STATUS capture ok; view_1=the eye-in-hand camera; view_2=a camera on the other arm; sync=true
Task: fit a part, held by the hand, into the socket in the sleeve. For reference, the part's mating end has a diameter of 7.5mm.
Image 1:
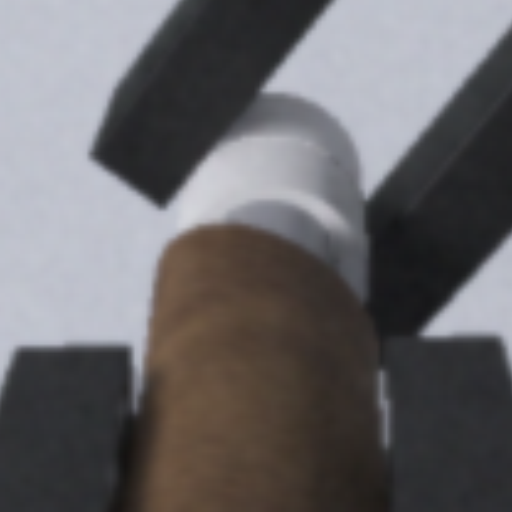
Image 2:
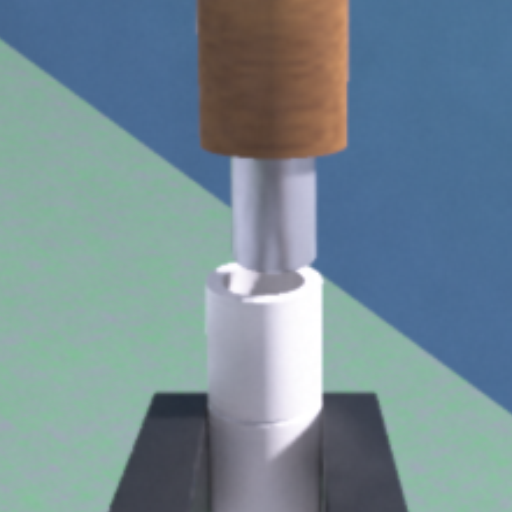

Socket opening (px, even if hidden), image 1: [270, 280]
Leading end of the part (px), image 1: [268, 265]
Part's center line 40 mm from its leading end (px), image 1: [261, 494]
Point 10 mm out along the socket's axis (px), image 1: [268, 330]
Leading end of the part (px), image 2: [273, 258]
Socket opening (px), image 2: [263, 280]
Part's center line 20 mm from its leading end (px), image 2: [272, 39]
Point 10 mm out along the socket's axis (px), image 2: [262, 175]
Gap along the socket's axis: 2.6 mm
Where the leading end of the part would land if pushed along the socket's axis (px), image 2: [274, 285]
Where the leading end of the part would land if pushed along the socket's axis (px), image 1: [269, 253]
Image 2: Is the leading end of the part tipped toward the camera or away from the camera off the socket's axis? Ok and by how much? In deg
0 degrees
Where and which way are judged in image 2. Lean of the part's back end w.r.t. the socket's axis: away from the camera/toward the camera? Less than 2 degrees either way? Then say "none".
none
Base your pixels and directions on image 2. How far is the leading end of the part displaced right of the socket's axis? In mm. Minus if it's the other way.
1.0
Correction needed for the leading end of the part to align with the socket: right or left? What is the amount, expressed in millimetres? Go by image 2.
Left, 1.0 mm
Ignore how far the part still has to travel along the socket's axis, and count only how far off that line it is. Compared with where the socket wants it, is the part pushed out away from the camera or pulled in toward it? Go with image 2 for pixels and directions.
Pulled in
